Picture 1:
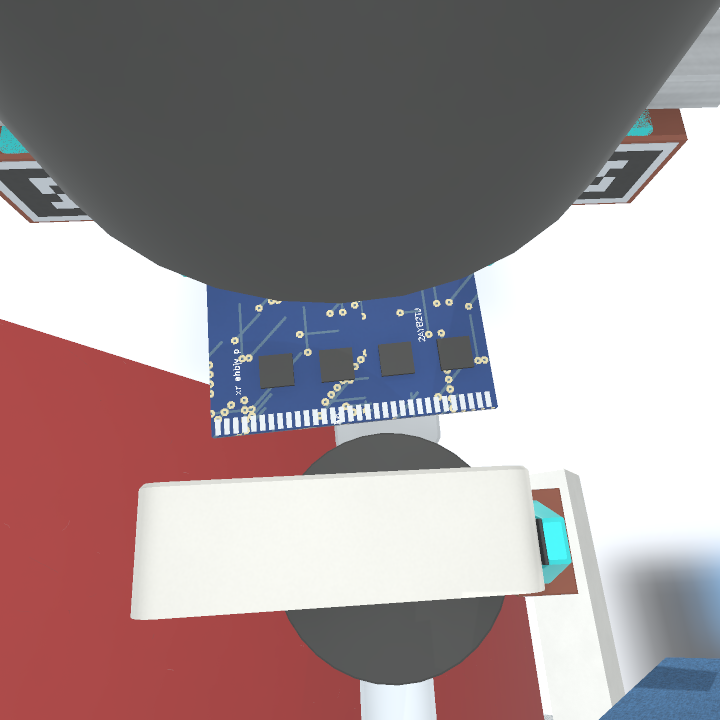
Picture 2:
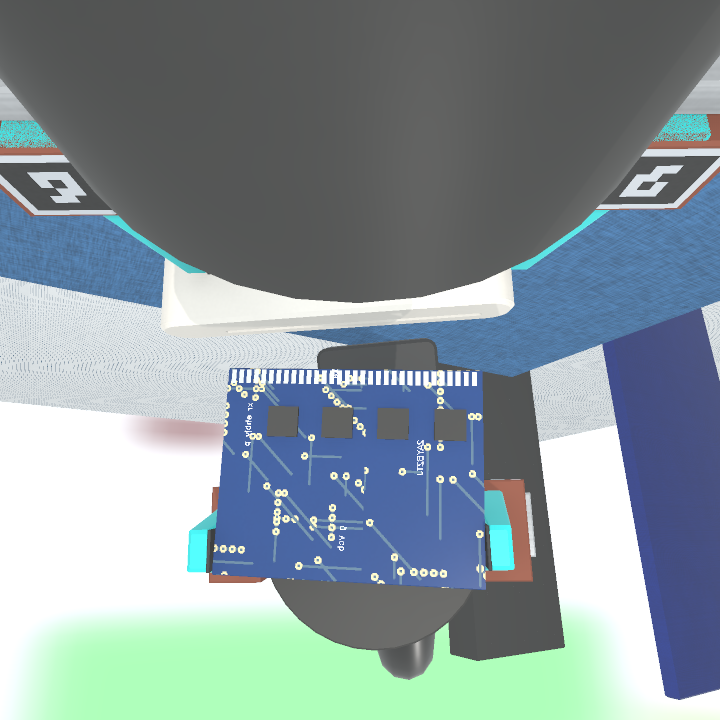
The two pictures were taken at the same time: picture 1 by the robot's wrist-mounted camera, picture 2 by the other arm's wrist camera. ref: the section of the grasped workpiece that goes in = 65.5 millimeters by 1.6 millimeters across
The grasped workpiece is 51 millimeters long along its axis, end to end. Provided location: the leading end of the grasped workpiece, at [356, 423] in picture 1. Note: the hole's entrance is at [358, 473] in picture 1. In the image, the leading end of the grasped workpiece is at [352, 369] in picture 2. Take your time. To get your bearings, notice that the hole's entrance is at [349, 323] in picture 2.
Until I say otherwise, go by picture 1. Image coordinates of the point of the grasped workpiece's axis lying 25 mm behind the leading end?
[345, 320]
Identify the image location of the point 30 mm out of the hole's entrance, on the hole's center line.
[352, 350]
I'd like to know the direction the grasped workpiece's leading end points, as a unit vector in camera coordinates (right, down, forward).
[0.11, 0.96, -0.27]
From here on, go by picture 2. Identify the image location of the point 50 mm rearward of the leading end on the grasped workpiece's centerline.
[345, 575]
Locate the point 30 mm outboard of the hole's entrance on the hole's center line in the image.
[351, 442]
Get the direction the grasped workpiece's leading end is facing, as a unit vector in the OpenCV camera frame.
[0.03, -0.98, 0.21]
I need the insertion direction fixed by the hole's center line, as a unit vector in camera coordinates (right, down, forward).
[-0.02, -0.97, 0.22]
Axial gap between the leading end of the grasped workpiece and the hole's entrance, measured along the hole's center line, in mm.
11.1 mm
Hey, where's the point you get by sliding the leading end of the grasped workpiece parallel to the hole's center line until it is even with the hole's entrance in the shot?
[351, 328]
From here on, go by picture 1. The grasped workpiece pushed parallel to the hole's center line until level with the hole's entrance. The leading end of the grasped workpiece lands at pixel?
[359, 472]
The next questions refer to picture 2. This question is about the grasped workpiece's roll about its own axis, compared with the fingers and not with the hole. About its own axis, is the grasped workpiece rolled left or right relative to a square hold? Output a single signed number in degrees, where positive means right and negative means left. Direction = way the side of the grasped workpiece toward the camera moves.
0
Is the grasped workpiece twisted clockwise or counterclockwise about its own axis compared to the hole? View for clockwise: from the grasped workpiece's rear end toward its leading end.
clockwise
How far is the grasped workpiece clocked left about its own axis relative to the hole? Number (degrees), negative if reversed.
-3
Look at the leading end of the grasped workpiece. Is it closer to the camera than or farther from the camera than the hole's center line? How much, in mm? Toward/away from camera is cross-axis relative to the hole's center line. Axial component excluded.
farther, 4.6 mm
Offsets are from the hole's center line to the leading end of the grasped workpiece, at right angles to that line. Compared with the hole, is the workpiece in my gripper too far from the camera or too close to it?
It's too far from the camera.
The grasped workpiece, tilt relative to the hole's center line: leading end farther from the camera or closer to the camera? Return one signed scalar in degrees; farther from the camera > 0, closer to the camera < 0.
-1
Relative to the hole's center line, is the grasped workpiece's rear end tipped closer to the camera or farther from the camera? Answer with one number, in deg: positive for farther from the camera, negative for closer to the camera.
1
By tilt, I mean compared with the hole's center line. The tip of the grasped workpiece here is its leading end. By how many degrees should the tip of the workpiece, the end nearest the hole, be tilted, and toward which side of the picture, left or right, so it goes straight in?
3° to the left
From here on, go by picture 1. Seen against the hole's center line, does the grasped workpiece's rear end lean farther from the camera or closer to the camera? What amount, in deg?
closer, 1 deg
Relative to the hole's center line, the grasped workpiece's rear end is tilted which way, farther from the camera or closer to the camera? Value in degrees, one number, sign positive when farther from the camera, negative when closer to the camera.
-1
